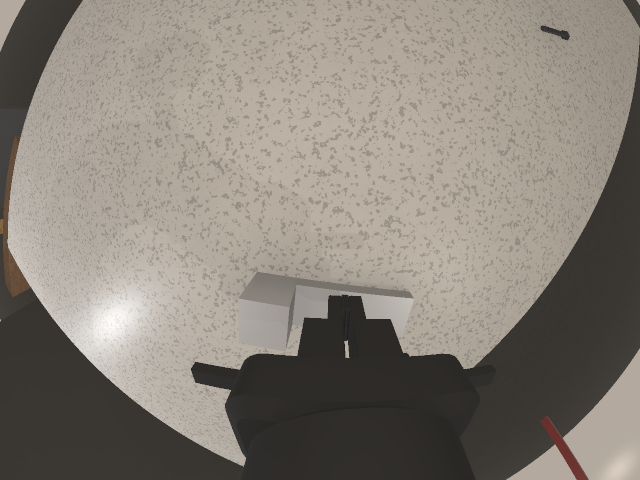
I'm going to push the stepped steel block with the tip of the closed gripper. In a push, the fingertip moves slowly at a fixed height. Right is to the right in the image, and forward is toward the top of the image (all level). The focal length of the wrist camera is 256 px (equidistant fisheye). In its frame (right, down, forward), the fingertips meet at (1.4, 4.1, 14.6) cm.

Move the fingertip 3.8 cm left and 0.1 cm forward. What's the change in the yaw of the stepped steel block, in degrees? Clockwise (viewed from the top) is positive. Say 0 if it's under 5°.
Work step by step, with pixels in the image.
The push goes from (343, 309) to (280, 306).
In the image, it goes mostly left.
The center of mass is at (306, 309). Projected to the push's height, it's at (304, 321).
The push's line passes above the center of mass.
Pushing left, above the center of mass, turns it counterclockwise.
Answer: -6
